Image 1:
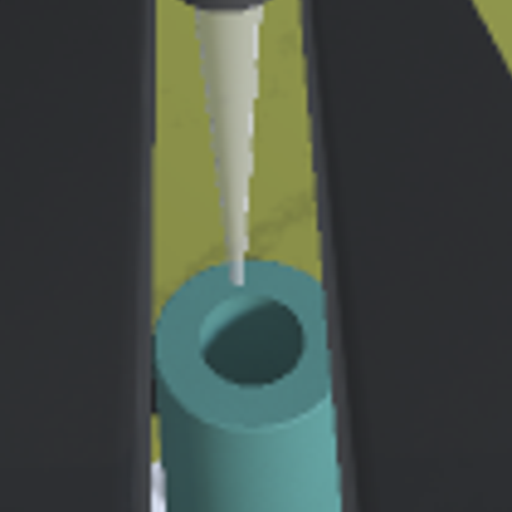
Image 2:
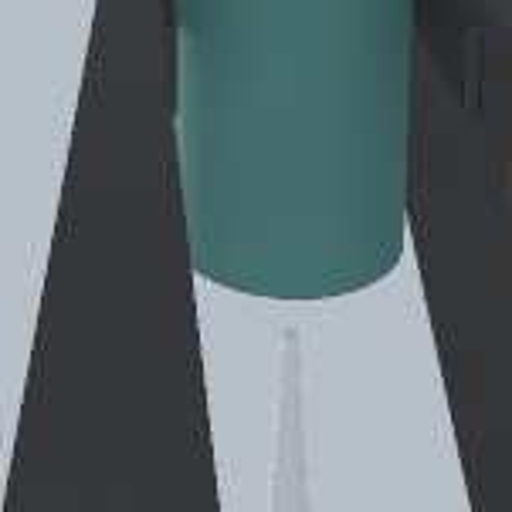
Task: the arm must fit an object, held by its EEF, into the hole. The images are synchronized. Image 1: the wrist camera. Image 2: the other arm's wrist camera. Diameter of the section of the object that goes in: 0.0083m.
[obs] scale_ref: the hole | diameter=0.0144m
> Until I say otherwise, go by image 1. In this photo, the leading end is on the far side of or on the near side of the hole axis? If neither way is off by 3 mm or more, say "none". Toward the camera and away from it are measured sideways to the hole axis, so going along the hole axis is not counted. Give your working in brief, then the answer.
Image 1: leading end at (236, 281), hole at (251, 339)
Image 2: leading end at (290, 332), hole at (282, 233)
Let g be the gap along the axis, d the offset away from image 1's camera, and s the offset to the right in image 1
s ≈ -1.8 mm
In image 1 it looks 7.3 mm out along the axis: 0.59 g + 0.81 d = 7.3
In image 2 it looks 10.5 mm out along the axis: 0.87 g - 0.1 d - 0.48 s = 10.5
Solving: g = 11.2 mm, d = 0.9 mm
Answer: none
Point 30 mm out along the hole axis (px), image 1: (247, 188)
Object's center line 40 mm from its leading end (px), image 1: (229, 62)
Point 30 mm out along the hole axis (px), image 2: (277, 469)
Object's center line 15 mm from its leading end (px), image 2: (288, 450)
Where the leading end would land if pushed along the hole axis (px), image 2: (292, 241)
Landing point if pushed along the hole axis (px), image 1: (238, 334)
